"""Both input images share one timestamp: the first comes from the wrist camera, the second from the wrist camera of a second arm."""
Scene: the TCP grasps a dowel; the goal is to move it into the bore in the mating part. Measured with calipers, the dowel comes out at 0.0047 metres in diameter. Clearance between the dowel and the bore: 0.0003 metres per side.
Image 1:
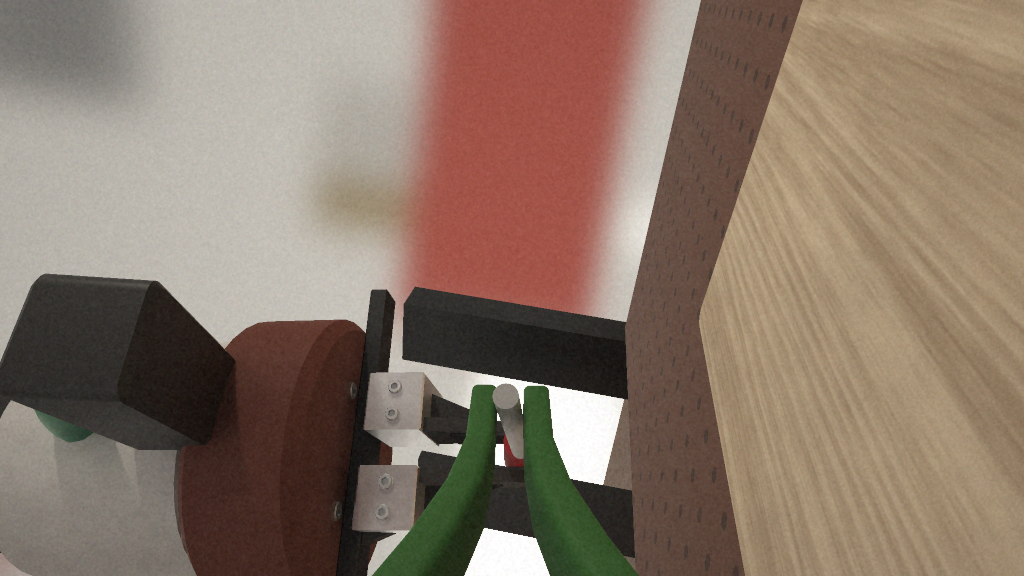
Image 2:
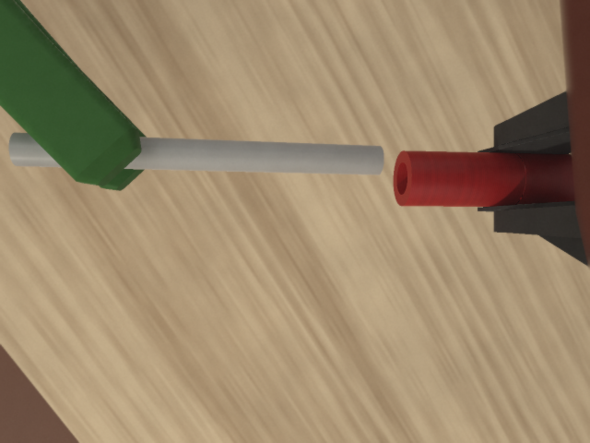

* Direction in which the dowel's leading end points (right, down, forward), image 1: [0.06, 0.42, 0.90]
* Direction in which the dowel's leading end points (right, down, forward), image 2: [0.98, 0.01, 0.17]
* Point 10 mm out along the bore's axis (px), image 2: [340, 177]
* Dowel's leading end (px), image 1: [520, 449]
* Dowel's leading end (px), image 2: [378, 160]
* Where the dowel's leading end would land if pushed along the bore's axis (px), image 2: [401, 160]
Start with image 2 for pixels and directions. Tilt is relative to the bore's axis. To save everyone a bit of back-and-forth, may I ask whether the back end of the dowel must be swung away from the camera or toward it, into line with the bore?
Away
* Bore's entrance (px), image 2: [401, 178]
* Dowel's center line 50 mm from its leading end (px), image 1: [507, 400]
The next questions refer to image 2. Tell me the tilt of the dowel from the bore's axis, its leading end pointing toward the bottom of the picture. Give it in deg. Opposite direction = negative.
0.5
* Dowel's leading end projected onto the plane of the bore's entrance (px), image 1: [520, 452]
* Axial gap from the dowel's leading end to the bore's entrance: 3.8 mm
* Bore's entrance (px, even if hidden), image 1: [520, 441]
